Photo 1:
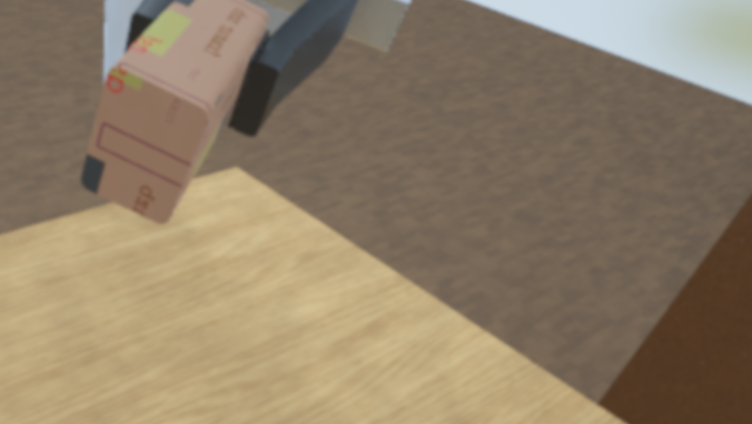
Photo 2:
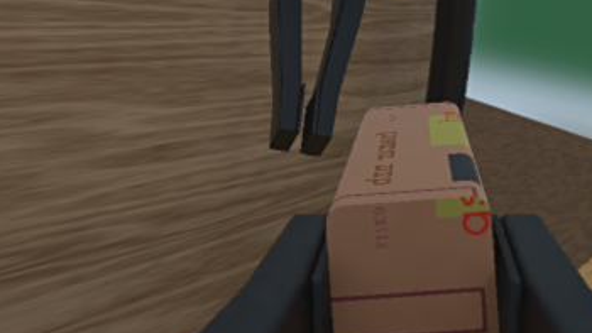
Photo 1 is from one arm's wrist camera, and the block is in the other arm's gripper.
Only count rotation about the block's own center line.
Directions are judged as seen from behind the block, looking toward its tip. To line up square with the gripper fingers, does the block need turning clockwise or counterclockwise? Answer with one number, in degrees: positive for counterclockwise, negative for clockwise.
-4
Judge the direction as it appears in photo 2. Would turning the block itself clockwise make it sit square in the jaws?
yes
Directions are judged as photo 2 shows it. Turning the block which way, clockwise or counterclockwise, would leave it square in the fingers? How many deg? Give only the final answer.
clockwise, 4 degrees
